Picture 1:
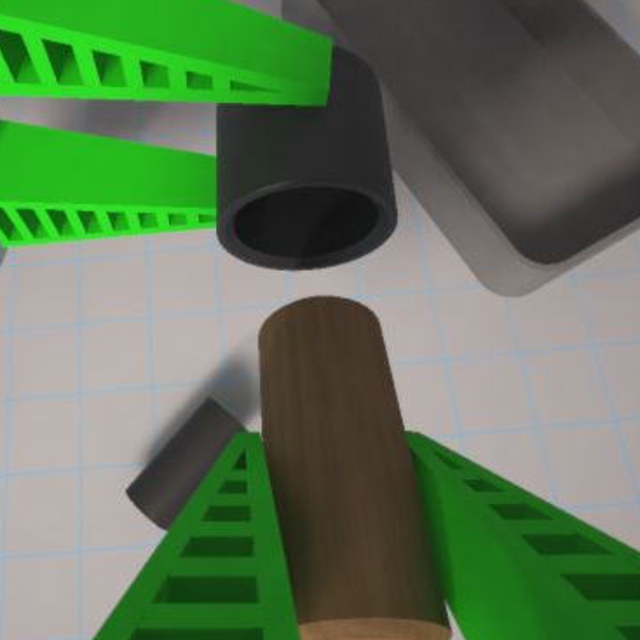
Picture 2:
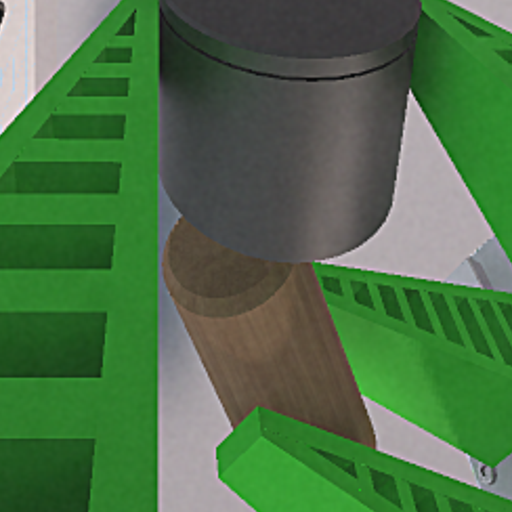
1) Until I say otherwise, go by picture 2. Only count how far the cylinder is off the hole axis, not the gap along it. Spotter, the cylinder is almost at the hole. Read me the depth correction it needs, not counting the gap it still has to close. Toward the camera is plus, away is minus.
+1.3 mm

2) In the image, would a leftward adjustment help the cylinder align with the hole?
No

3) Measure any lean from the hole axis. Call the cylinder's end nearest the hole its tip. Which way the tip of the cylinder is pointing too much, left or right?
It points too much to the left.

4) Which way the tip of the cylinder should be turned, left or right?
It should be turned to the right.
